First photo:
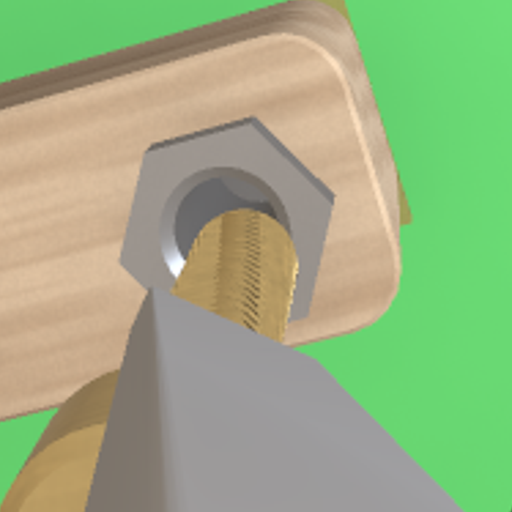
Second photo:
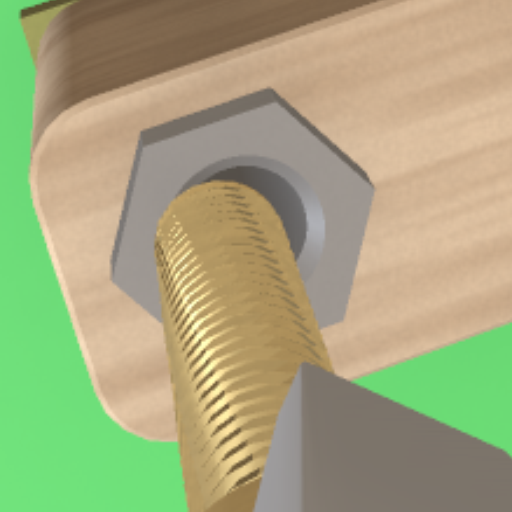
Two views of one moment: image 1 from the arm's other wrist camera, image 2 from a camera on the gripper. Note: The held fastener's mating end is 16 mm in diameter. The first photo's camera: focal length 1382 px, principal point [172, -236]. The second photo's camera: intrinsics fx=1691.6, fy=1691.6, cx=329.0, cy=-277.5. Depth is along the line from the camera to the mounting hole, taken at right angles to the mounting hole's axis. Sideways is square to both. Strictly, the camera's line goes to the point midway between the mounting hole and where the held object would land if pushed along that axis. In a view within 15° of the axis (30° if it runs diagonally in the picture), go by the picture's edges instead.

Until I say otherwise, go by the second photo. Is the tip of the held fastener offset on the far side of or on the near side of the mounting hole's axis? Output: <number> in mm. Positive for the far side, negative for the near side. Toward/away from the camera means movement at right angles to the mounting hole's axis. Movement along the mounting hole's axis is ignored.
-2.9

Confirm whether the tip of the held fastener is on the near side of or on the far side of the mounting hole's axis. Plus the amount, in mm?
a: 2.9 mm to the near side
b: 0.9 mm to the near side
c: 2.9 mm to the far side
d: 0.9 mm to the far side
a

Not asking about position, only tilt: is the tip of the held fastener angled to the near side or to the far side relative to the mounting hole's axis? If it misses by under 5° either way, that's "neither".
neither

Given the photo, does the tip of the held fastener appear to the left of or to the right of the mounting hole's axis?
left
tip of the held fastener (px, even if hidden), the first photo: [245, 261]
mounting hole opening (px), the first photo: [224, 234]
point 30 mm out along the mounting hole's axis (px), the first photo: [198, 295]
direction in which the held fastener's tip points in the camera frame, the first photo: [0.15, 0.07, 0.99]
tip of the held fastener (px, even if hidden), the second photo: [218, 241]
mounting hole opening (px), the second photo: [244, 235]
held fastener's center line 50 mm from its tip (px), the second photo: [267, 445]
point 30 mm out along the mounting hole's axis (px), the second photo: [273, 337]
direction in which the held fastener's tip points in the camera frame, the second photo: [-0.15, -0.07, 0.99]
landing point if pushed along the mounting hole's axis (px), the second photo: [213, 221]
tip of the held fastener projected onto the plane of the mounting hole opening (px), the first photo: [250, 248]

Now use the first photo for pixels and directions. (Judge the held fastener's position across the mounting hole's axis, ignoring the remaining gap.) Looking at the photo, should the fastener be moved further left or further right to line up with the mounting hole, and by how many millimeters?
Further left, 4.3 mm

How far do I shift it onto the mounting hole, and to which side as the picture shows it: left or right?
4.3 mm to the left
